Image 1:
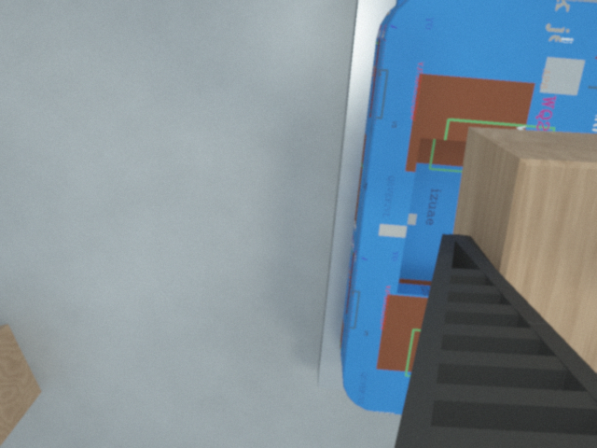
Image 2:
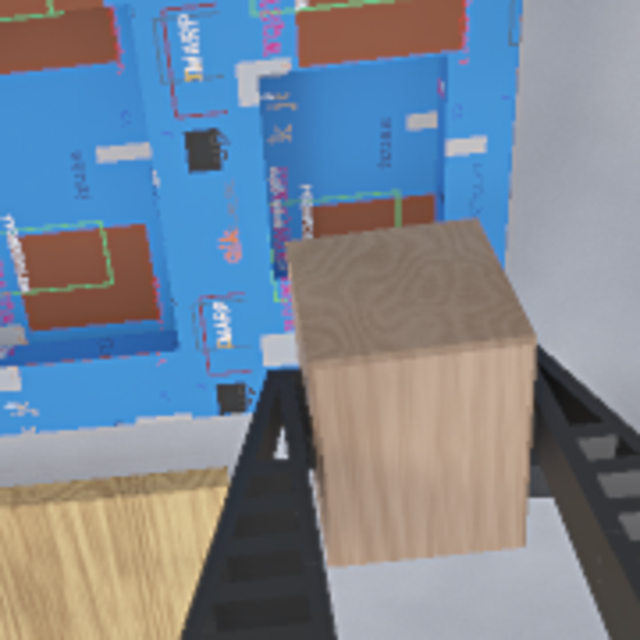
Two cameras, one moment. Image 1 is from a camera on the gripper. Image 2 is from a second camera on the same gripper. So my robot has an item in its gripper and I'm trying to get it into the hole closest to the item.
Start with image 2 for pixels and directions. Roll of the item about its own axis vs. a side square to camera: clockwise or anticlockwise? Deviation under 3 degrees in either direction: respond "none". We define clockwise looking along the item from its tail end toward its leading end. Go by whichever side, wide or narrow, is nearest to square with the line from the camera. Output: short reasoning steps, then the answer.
Across its leading end, its midline runs from (300, 339) to (469, 319)
Square to the camera, that would run from (302, 351) to (468, 306)
So it's rolled about 11° clockwise
Final answer: clockwise

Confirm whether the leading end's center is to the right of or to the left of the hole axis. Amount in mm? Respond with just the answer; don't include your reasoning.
left, 3.4 mm

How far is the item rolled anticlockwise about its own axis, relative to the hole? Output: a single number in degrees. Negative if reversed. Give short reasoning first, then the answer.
Across its leading end, its midline runs from (300, 339) to (469, 319)
Matched to the hole, that would run from (300, 337) to (469, 321)
So it's rolled about 2° anticlockwise
Final answer: 2

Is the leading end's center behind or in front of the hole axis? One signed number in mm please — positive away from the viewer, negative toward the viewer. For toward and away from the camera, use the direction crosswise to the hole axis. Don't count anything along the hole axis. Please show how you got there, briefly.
Image 2: leading end at (384, 329), hole at (355, 174)
Image 1: leading end at (523, 227), hole at (469, 224)
Let g be the gap along the axis, d the offset away from image 2's camera, and s the offset to the right in image 2
s ≈ -3.4 mm
In image 2 it looks 27.4 mm out along the axis: 0.52 g + 0.86 d + 0.01 s = 27.4
In image 1 it looks 7.5 mm out along the axis: 0.42 g - 0.77 d - 0.48 s = 7.5
Solving: g = 34.4 mm, d = 11.1 mm
Final answer: 11.1
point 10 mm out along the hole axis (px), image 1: (479, 236)
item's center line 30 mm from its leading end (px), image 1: (586, 285)
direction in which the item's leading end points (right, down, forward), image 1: [0.03, -0.33, 0.94]
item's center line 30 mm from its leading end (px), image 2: (421, 454)
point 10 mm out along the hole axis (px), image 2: (363, 200)
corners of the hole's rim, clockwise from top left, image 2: (257, 75), (448, 54), (442, 263), (273, 280)
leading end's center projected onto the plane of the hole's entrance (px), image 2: (353, 224)
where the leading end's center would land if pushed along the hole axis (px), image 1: (479, 186)
